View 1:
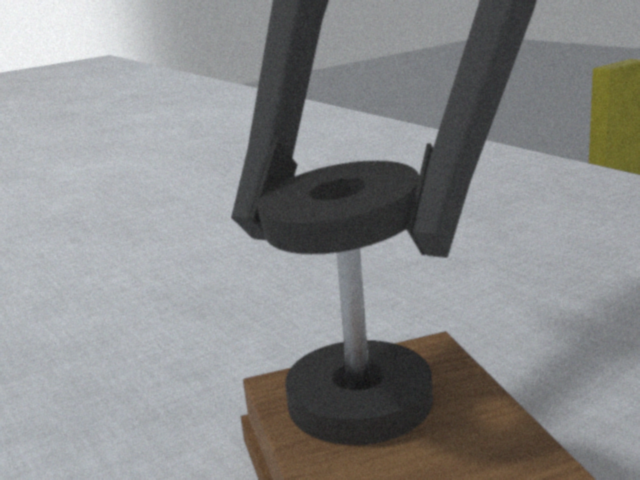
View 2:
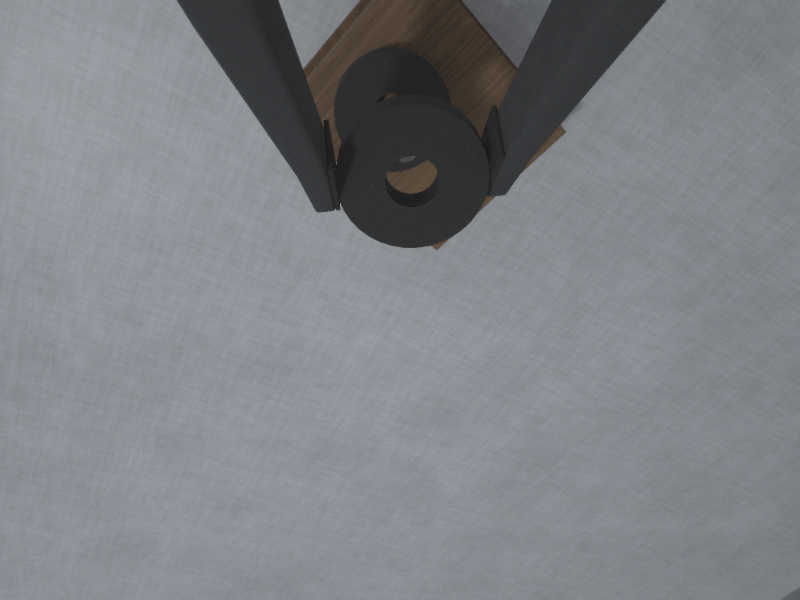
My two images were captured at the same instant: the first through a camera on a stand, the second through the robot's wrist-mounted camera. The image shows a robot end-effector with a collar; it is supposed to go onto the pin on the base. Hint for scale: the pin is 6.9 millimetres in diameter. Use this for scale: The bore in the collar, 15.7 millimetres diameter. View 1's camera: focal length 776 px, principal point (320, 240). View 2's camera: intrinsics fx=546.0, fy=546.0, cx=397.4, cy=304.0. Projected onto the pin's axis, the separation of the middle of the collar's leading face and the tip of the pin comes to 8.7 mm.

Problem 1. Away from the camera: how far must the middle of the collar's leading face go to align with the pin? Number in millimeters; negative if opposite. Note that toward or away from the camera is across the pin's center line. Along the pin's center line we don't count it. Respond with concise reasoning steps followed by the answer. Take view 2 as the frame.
View 2: leading end at (411, 169), pin at (405, 151)
View 1: leading end at (343, 219), pin at (347, 245)
Let g be the gap along the axis, d the offset away from view 2's camera, and s the offset to the right in view 2
s ≈ -0.2 mm
In view 2 it looks 5.3 mm out along the axis: 0.33 g + 0.94 d = 5.3
In view 1 it looks 7.1 mm out along the axis: 0.93 g - 0.37 d - 0.06 s = 7.1
Solving: g = 8.7 mm, d = 2.6 mm
So: -2.6

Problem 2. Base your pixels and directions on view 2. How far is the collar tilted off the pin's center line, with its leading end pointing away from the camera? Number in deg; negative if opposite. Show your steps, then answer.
If it were straight, the collar would be seen about 21° from end-on
It's seen about 24° from end-on
Its tail end leans 24 - 21 = 3° farther from the camera, so its leading end points closer to the camera
So: -3

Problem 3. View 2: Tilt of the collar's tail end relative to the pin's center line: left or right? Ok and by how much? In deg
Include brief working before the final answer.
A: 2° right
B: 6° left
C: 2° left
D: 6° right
Leading end at (411, 169)
10 mm back along its center line: (412, 184)
If it were straight, that would be at (415, 181)
The difference has a component of 3.7 px left
At about 3.56 px/mm, that's 3.7 / 3.56 = 1.0 mm
Its tail end leans asin(1.0 / 10) = 6° that way, so its leading end points right
So: B
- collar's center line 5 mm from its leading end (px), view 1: (340, 202)
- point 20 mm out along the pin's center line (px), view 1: (342, 176)
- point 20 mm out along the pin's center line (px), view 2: (413, 174)
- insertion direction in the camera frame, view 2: [-0.10, -0.55, 0.83]
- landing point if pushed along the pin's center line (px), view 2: (408, 159)
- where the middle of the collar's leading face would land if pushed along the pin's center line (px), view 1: (346, 248)

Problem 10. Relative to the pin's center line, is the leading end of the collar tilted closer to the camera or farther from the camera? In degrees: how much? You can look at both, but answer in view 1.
farther, 1°

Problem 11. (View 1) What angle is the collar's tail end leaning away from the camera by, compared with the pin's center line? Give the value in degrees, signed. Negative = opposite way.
-1
